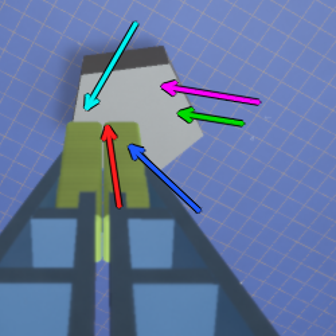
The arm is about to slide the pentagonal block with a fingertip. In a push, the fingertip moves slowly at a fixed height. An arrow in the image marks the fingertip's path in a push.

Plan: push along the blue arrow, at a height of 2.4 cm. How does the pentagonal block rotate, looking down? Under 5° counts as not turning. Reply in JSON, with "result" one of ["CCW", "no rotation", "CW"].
{"result": "CW"}
